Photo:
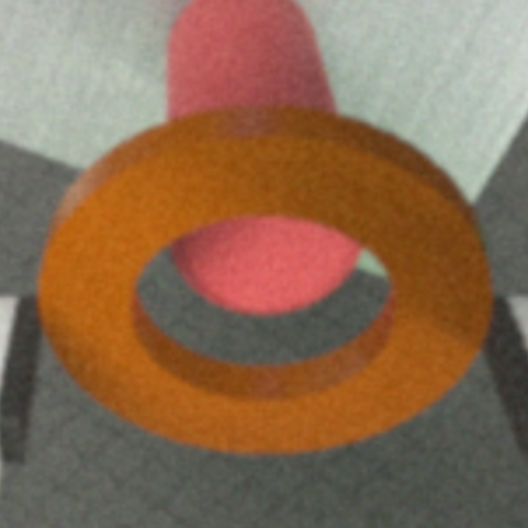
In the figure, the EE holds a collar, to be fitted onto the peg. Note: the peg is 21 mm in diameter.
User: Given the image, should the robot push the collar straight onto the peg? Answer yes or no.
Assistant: No. Swing the collar's tail end 5.6° right and 12.3° closer to the camera, pivoting on its leading end. Move the collar 1.1 mm right and 4.4 mm farther from the camera. Then guide it straight on.
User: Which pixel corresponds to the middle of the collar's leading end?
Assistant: (262, 280)
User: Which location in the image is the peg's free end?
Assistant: (268, 239)
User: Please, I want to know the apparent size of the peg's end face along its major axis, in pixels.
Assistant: 164 px
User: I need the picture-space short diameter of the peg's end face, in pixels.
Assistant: 141 px
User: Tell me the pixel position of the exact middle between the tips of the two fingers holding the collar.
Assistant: (260, 315)
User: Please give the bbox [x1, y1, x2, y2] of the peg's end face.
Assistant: [186, 165, 350, 308]
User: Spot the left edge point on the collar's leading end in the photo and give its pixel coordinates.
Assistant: (50, 295)
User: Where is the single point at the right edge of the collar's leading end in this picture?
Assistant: (486, 264)
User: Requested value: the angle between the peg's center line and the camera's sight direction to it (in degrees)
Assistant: 30.0°
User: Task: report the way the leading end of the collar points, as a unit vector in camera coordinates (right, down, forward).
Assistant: [0.06, -0.72, 0.70]
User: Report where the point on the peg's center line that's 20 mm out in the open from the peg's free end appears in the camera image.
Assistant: (284, 349)
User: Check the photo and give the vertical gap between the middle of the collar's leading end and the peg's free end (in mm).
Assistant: 14.9 mm
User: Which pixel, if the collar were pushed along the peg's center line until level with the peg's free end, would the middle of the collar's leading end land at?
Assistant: (252, 203)
